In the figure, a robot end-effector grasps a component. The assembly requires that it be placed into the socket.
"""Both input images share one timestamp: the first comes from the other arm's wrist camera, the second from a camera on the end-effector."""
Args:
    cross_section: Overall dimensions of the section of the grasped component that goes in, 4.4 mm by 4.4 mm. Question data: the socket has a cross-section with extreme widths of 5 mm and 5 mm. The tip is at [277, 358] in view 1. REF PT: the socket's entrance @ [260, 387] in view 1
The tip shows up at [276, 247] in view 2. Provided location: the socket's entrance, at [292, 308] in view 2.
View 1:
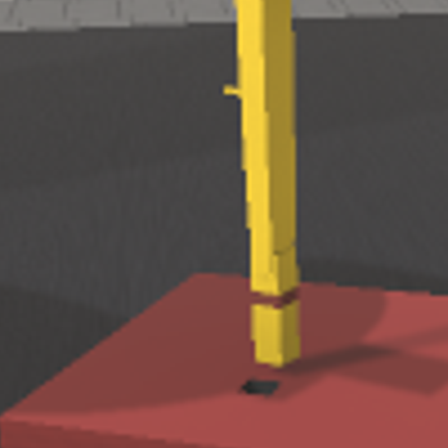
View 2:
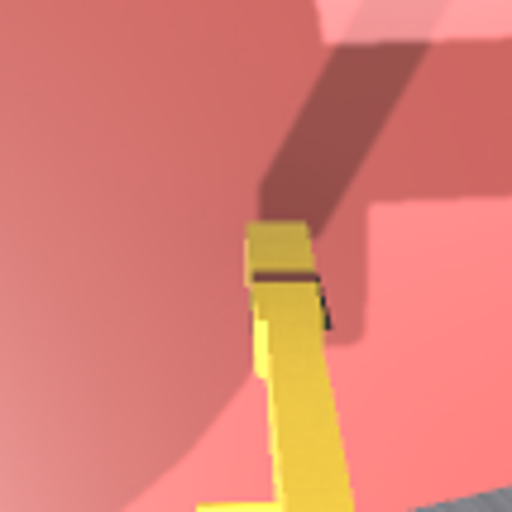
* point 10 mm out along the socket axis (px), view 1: [257, 316]
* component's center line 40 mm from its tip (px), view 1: [266, 63]
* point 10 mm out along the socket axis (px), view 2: [302, 372]
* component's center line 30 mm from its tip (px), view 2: [305, 456]
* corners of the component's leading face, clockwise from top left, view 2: [245, 221], [306, 220], [306, 273], [246, 275]
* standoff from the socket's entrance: 1.9 mm
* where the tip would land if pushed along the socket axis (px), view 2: [274, 237]
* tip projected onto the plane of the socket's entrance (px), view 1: [277, 371]
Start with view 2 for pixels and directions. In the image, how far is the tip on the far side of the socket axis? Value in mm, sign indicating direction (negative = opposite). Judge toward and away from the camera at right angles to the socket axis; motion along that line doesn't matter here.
-6.1
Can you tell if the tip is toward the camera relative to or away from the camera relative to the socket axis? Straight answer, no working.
toward
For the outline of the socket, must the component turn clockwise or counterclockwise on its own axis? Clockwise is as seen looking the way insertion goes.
counterclockwise
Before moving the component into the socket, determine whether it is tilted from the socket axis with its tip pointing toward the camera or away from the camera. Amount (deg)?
0.0°
